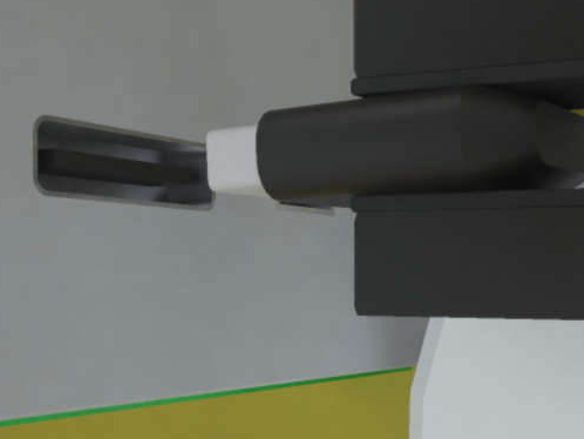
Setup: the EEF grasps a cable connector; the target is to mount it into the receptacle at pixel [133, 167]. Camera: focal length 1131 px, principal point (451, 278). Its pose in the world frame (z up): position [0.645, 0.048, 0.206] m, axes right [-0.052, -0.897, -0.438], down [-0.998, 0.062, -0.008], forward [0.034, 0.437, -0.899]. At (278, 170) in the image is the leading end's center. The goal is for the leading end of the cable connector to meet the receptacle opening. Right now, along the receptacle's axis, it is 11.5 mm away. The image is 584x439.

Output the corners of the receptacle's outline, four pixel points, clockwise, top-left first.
(37, 118), (212, 149), (212, 207), (37, 189)
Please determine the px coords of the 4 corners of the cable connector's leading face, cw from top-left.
(204, 129), (337, 153), (340, 204), (207, 191)
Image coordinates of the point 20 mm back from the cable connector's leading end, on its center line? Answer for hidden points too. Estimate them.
(419, 155)
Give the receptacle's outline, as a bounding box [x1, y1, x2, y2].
[37, 118, 212, 207]
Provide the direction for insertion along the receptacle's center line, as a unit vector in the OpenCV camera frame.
[-0.90, 0.01, 0.44]
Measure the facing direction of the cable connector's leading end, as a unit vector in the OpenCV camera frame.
[-0.90, 0.05, 0.43]
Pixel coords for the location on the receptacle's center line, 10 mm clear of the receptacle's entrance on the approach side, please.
(200, 163)
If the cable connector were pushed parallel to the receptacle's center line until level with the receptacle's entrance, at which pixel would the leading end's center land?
(205, 174)
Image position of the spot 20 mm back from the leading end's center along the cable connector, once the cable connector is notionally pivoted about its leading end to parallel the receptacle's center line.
(418, 162)
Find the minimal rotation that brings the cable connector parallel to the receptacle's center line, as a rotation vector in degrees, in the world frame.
[-1, 0, -2]
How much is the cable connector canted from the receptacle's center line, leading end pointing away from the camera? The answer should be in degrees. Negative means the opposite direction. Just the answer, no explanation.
-1.1
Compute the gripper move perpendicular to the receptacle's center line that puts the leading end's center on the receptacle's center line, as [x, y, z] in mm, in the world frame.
[-0.3, 0.0, 13.6]
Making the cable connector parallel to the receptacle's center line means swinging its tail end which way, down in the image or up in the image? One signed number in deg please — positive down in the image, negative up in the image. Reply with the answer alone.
2.1
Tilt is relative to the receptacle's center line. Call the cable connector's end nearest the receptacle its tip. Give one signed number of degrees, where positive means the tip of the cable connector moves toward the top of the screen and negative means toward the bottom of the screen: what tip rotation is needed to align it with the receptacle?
2.1
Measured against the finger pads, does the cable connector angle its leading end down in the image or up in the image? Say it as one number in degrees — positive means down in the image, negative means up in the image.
2.8
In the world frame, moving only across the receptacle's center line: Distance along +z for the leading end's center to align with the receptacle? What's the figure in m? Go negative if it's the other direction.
0.0136
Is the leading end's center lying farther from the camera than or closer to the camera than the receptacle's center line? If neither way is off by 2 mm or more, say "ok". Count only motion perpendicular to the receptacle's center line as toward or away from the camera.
Farther
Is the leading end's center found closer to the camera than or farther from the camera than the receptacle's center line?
Farther
